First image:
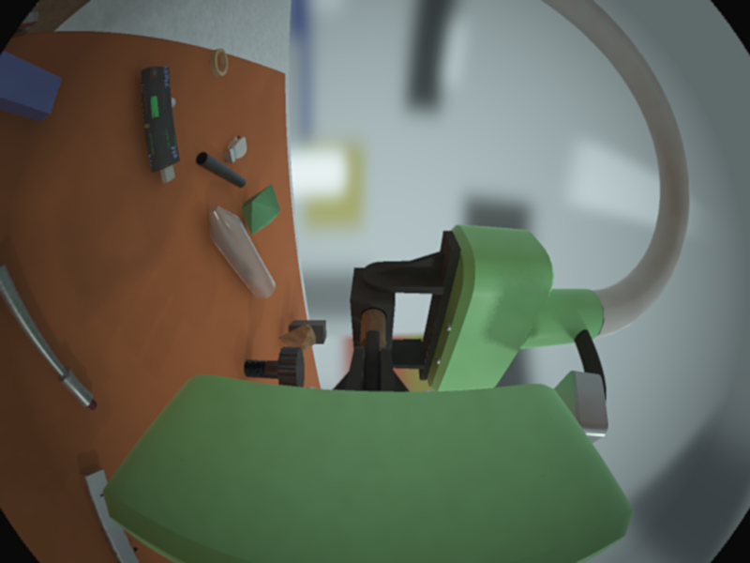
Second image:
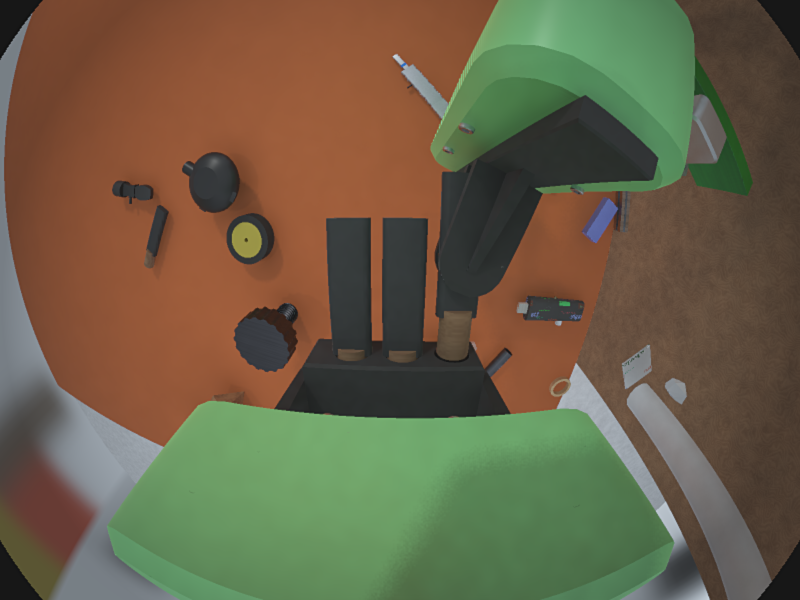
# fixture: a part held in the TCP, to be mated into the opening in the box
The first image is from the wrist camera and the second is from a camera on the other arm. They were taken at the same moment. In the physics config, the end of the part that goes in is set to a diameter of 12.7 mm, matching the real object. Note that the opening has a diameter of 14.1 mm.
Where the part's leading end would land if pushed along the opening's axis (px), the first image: x=373, y=316
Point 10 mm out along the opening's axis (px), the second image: x=454, y=331
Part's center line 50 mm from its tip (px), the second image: x=462, y=226
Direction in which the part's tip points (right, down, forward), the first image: [0.02, -0.63, 0.78]
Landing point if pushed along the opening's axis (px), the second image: x=451, y=353
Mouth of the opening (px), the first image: x=373, y=316
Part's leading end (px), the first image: x=373, y=317
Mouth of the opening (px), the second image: x=451, y=353
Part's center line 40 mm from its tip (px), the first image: x=371, y=380
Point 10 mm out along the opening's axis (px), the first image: x=373, y=330
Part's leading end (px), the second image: x=451, y=353
